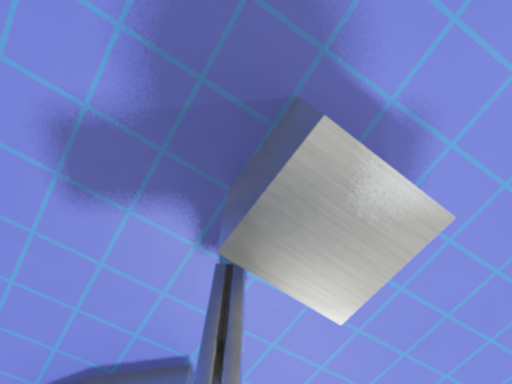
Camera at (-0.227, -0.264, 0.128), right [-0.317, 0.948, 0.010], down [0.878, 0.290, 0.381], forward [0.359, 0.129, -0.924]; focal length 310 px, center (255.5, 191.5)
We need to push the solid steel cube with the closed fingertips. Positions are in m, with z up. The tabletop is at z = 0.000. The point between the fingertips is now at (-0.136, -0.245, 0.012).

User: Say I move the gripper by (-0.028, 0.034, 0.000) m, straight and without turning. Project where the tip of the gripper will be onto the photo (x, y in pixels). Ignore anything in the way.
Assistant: (322, 253)

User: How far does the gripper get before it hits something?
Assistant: About 0.025 m

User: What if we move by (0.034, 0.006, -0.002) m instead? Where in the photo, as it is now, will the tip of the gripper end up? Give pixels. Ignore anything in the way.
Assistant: (223, 335)

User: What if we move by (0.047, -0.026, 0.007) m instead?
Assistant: (149, 354)

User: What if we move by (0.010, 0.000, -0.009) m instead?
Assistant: (225, 288)
